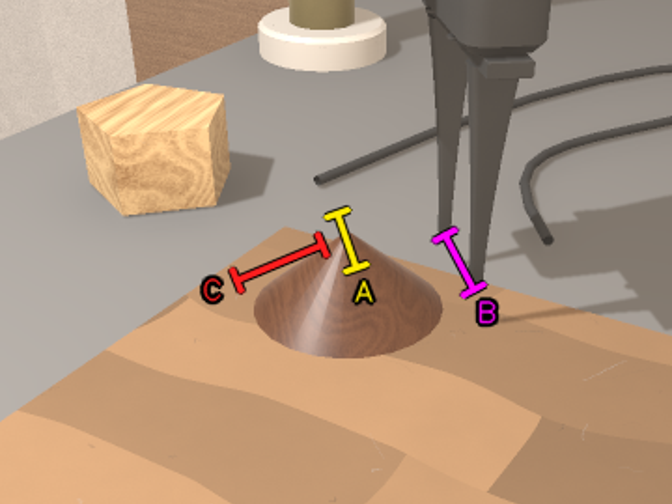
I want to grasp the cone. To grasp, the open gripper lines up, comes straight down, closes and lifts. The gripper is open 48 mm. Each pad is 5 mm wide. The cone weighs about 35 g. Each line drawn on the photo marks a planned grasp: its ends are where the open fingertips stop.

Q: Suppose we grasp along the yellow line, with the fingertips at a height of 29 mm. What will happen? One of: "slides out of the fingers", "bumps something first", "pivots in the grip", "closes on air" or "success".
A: slides out of the fingers
